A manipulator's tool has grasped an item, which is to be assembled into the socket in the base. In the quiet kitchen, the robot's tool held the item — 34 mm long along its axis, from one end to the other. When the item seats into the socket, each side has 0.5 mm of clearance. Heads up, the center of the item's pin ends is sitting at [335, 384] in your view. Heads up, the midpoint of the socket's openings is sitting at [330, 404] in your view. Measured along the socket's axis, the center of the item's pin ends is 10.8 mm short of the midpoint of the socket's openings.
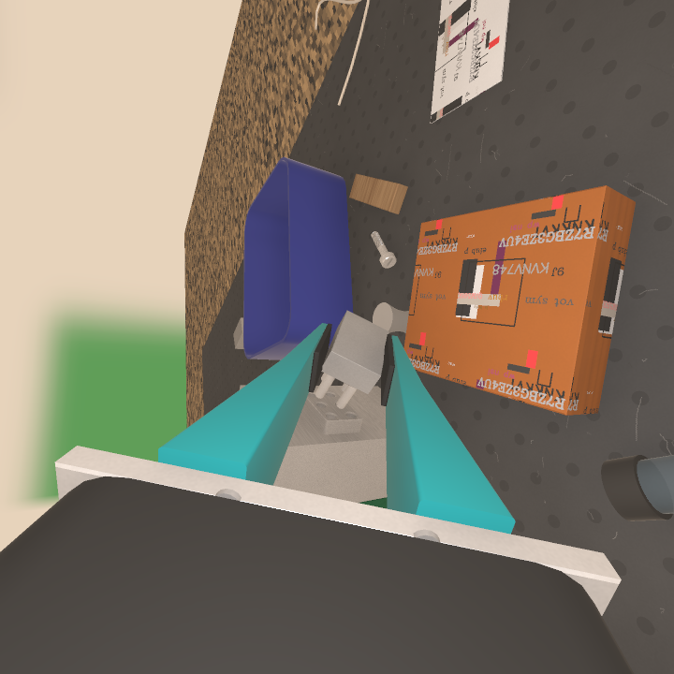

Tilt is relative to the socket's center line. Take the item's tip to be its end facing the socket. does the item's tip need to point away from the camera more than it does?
no
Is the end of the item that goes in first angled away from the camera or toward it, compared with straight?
away
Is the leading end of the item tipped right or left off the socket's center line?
Left
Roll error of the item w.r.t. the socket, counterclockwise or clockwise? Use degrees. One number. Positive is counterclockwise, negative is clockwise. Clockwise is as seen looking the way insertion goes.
-34
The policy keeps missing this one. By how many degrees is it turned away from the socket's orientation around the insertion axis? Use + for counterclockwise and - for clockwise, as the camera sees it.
-34°
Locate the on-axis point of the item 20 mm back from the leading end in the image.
[350, 359]
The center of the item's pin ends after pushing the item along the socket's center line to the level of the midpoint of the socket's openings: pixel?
[330, 402]
